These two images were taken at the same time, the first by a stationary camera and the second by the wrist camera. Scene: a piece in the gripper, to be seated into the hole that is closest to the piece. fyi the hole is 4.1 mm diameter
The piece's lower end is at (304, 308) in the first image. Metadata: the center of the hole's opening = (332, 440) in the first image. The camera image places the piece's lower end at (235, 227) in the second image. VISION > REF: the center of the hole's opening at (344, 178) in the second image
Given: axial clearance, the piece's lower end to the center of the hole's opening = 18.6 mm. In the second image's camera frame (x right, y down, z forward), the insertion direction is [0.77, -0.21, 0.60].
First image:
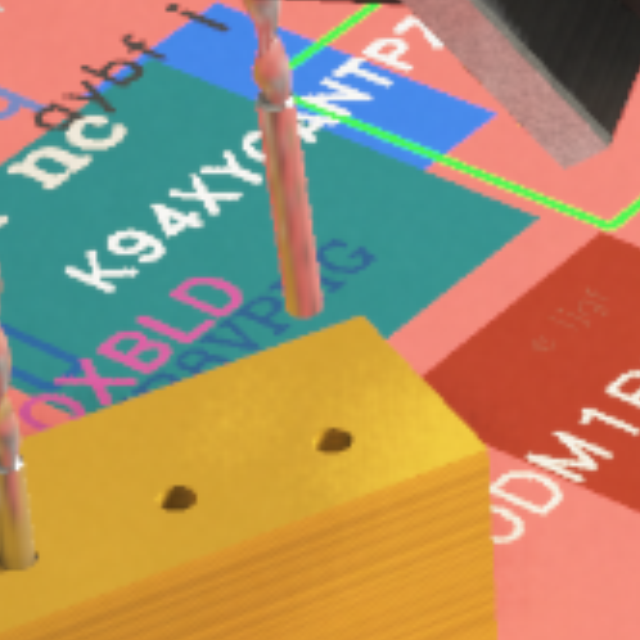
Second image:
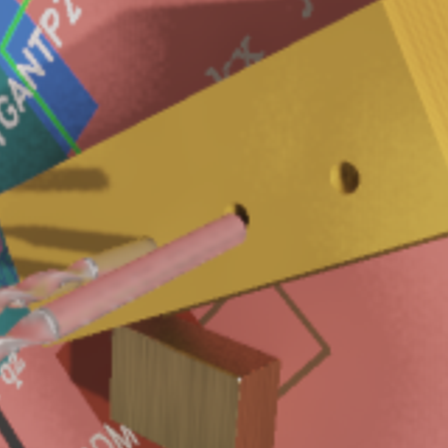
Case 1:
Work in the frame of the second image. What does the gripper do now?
Tilt the piece's back end 6 deg up in the image and 6 deg towards the camera, pivoting on its leading end. Move the piece 1.3 mm up in the image and 2.6 mm towards the camera. Then slide it straight in.
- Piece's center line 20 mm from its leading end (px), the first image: (283, 158)
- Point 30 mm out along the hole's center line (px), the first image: (315, 198)
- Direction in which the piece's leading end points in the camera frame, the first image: [0.08, 0.68, 0.73]
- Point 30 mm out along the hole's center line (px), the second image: (179, 233)
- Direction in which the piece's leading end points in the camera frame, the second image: [0.78, -0.33, 0.52]
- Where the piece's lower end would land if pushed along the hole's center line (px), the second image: (330, 194)
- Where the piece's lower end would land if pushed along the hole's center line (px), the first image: (315, 456)
